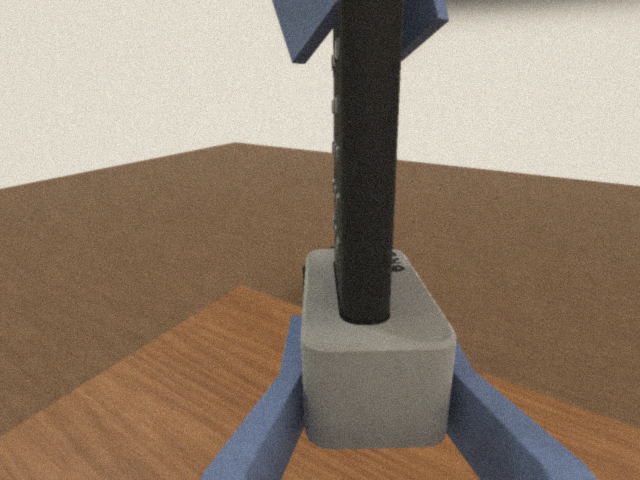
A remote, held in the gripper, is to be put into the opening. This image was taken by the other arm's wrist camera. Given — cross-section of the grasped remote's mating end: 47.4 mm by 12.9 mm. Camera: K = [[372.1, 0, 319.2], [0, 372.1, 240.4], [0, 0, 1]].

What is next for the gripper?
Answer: It's lined up and straight, so guide it straight in.
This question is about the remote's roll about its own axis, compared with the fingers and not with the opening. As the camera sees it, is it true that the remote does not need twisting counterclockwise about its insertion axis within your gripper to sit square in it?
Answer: No
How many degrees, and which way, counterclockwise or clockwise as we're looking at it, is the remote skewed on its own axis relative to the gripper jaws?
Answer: 32 degrees clockwise
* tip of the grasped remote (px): (358, 284)
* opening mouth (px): (357, 284)
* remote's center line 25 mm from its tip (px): (359, 206)
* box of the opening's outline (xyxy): [333, 257, 390, 325]
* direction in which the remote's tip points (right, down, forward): [0.02, 0.95, 0.32]
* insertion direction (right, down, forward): [0.02, 0.95, 0.31]
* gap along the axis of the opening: 0.2 mm
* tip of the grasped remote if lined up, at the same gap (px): (357, 284)
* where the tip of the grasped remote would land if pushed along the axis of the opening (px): (358, 284)
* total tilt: 0°
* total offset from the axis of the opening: 0.2 mm
